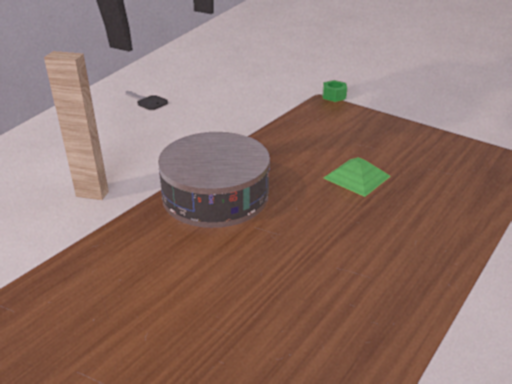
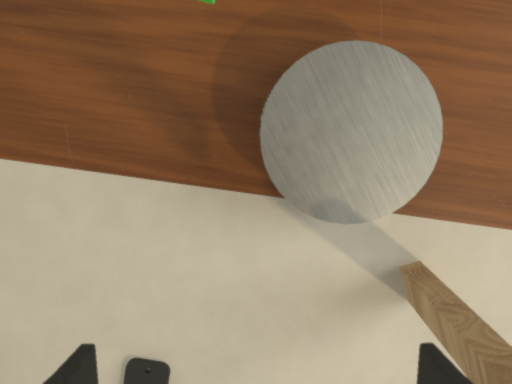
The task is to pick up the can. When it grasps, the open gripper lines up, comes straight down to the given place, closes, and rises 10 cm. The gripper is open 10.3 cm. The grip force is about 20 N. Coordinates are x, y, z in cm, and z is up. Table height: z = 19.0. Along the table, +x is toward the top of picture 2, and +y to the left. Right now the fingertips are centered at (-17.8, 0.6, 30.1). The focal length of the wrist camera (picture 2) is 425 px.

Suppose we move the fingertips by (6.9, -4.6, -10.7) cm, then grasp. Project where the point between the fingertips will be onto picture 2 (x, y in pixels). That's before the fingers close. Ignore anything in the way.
(342, 134)

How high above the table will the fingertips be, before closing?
0.4 cm

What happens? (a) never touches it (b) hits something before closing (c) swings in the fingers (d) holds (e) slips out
d

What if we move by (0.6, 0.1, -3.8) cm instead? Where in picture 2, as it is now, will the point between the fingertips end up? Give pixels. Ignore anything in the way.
(253, 299)

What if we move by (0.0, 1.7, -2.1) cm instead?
(212, 335)

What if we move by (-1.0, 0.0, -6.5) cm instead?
(257, 304)

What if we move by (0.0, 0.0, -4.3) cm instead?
(257, 308)

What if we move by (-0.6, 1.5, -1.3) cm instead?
(215, 362)

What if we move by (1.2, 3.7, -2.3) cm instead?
(155, 302)
